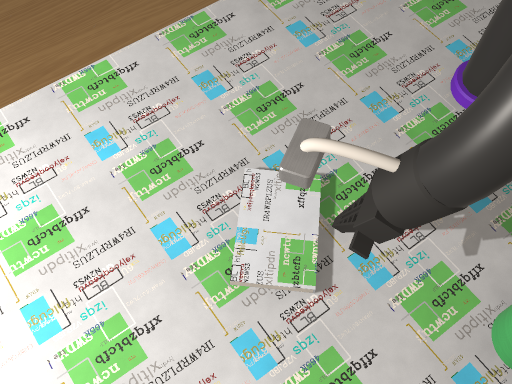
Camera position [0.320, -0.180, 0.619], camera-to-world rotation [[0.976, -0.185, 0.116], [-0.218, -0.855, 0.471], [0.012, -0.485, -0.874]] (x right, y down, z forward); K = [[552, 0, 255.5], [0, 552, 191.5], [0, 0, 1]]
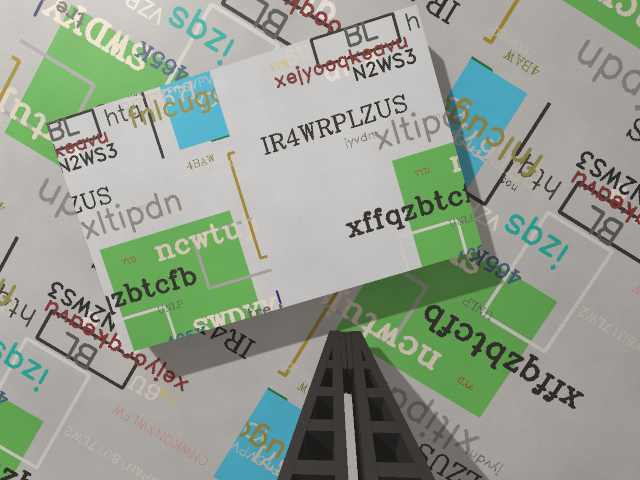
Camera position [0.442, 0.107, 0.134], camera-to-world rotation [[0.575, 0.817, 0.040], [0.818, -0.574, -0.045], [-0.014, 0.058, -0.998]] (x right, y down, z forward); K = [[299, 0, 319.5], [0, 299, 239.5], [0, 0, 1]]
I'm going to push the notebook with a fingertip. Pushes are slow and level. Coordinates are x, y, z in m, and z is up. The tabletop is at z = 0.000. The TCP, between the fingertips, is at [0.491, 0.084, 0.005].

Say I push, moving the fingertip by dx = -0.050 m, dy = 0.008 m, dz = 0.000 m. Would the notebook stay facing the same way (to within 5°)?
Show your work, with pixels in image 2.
The push goes from [344, 343] to [294, 239].
In image 2, it goes mostly up.
The center of mass is at [267, 188].
The push's line passes through the center of mass.
Pushing up, through the center of mass, slides it with almost no turn.
Answer: Yes.
